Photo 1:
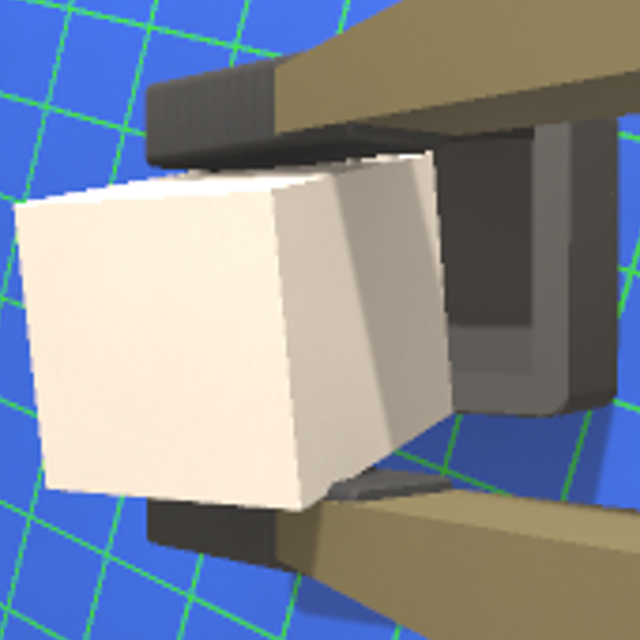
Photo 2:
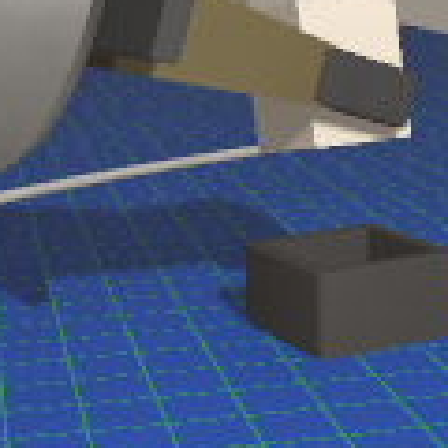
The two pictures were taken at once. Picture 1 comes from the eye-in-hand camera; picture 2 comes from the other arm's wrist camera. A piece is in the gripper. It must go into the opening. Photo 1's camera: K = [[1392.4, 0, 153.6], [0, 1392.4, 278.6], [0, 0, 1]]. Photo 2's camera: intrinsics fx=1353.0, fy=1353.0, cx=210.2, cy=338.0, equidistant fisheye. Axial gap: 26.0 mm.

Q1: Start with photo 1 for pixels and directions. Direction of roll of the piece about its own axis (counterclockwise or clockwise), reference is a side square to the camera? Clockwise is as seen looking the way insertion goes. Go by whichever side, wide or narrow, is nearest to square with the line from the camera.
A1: Clockwise
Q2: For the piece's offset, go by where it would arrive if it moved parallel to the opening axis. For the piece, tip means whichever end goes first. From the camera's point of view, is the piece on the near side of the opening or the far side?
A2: The near side.
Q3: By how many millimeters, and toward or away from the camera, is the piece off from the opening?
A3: 1.1 mm toward the camera.
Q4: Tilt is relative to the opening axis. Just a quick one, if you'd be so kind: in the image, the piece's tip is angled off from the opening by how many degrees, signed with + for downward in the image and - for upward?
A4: -10°
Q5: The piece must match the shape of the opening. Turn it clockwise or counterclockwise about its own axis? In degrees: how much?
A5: Clockwise, 1 degree
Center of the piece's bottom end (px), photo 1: (324, 285)
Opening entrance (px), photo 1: (410, 252)
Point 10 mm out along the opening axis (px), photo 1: (378, 249)
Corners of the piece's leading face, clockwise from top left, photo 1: (206, 168), (433, 152), (453, 412), (229, 403)
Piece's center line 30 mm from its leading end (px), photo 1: (186, 337)
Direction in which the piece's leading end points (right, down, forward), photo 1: [0.55, -0.16, 0.82]
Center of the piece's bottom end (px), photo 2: (333, 145)
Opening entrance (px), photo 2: (348, 246)
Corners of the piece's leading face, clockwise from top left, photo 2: (259, 153), (350, 142), (410, 136), (315, 148)
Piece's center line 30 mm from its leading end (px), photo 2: (319, 29)
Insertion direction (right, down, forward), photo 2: [0.04, 0.95, 0.30]
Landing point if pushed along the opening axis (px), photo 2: (335, 243)
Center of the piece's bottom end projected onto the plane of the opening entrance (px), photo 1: (416, 288)
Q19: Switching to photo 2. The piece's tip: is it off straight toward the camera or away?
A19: Toward, by 9°.
